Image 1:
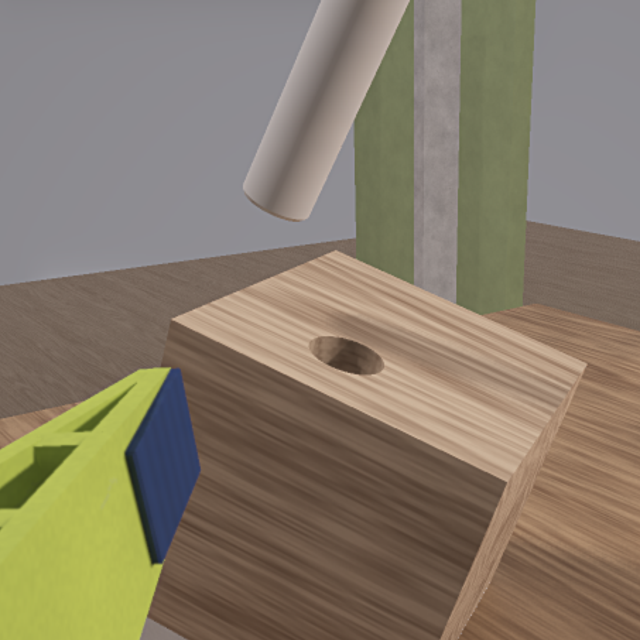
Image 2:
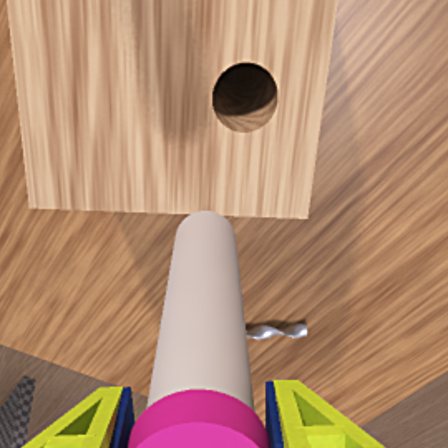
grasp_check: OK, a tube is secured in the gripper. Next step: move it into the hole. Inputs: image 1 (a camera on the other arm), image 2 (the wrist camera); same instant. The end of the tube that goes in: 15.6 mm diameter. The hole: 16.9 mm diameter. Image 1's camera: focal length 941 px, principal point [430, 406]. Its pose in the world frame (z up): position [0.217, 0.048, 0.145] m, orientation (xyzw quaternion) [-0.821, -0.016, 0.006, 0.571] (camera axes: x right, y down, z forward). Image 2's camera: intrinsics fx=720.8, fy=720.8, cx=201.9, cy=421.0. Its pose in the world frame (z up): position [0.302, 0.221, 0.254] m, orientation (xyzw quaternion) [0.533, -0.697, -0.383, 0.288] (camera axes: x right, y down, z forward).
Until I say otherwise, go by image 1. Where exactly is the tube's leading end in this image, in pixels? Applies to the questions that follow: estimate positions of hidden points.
[274, 204]
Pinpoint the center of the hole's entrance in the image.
[347, 355]
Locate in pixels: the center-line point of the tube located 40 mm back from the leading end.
[351, 32]
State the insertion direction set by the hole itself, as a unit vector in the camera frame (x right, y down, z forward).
[-0.31, 0.85, 0.43]
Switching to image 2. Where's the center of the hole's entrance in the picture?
[245, 98]
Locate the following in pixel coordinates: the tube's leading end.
[205, 240]
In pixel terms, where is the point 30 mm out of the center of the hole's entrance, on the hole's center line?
[252, 134]
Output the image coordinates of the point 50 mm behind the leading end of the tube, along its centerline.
[203, 309]
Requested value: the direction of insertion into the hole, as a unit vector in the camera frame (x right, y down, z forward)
[-0.01, -0.62, 0.78]
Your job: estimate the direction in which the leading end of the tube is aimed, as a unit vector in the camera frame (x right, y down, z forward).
[0.01, -0.49, 0.87]
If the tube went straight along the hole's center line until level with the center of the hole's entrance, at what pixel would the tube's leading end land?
[204, 208]
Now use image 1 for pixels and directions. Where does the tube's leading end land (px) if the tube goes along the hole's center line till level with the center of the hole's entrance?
[252, 291]
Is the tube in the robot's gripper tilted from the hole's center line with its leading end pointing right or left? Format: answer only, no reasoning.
Left
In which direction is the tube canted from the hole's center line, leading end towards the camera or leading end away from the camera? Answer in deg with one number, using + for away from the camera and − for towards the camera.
+2
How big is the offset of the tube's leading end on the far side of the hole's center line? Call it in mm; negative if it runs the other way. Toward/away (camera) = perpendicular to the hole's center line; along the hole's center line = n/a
+19
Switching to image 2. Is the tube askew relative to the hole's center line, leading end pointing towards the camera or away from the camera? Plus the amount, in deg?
Away, 9 degrees
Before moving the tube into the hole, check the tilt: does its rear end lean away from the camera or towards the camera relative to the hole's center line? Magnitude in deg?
Towards, 9 degrees
